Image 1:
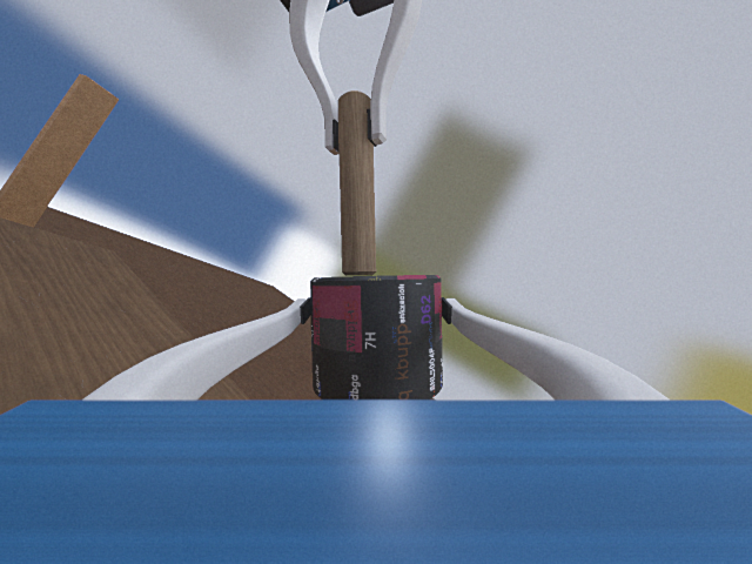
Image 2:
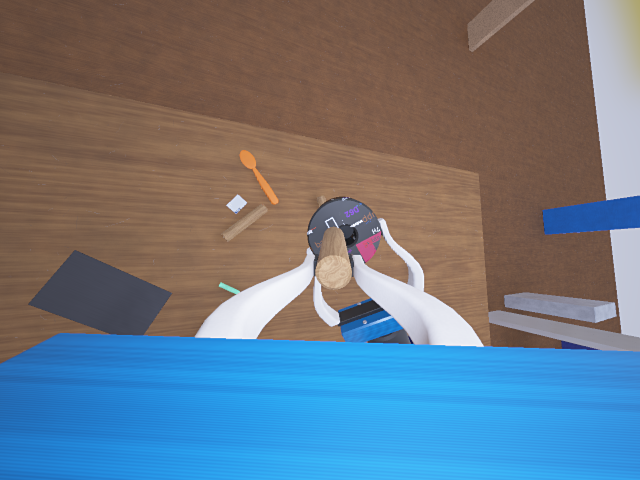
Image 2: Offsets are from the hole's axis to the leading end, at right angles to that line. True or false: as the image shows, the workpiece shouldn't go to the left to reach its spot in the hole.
True
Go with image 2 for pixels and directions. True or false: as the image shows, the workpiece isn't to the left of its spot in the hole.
False
